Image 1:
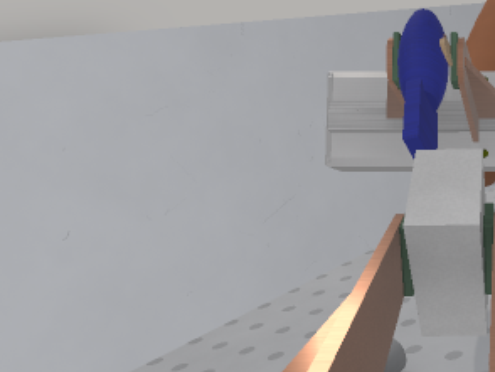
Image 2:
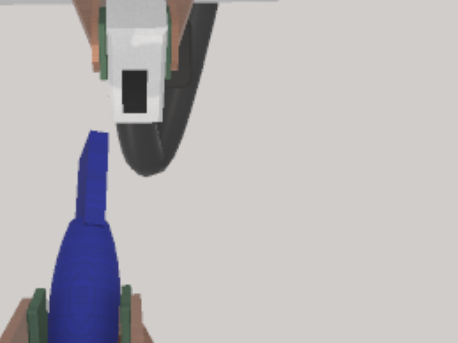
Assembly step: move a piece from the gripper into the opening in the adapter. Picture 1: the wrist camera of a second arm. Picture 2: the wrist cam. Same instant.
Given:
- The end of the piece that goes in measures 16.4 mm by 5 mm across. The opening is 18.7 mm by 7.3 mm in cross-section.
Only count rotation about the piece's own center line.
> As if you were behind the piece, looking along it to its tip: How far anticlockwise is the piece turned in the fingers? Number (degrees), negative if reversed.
-15
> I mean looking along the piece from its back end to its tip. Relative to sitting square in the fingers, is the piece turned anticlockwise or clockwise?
clockwise
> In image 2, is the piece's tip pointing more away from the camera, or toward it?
away
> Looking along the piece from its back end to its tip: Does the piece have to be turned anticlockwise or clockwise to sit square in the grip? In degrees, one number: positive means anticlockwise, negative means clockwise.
15
